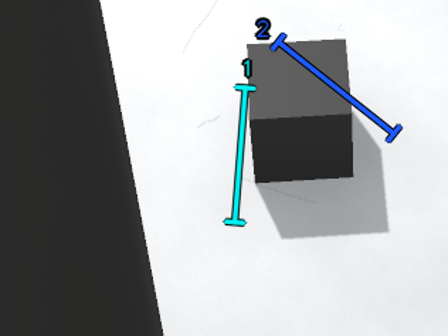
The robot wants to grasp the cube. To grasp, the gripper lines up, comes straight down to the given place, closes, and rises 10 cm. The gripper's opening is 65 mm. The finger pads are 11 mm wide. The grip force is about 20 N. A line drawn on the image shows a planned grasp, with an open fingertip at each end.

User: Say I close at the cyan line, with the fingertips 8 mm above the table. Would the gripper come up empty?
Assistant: Yes.
